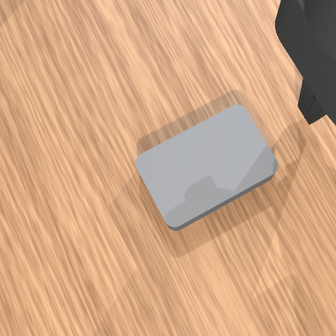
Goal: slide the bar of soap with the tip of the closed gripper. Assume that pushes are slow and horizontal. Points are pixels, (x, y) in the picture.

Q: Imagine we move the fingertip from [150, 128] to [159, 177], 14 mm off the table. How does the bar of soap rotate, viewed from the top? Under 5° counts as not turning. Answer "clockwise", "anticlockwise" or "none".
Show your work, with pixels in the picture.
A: In the picture, it goes mostly down.
The center of mass is at [206, 167].
The push's line passes left of the center of mass.
Pushing down, left of the center of mass, turns it counterclockwise.
Answer: anticlockwise
